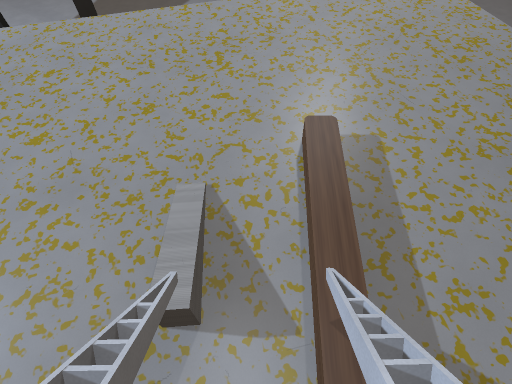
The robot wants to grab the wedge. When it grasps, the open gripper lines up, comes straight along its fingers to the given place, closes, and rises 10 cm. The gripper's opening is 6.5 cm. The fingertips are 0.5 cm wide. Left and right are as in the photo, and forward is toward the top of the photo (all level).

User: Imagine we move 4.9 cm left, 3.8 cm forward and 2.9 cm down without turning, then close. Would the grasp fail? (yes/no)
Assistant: yes

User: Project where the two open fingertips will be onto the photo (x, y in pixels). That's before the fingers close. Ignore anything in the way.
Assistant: (115, 234) and (225, 231)

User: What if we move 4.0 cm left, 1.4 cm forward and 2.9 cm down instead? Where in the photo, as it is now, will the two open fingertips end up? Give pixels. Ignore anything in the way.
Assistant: (121, 273) and (239, 270)

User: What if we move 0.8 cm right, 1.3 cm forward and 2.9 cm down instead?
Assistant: (209, 274) and (329, 271)

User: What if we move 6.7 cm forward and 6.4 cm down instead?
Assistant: (211, 221) and (299, 219)
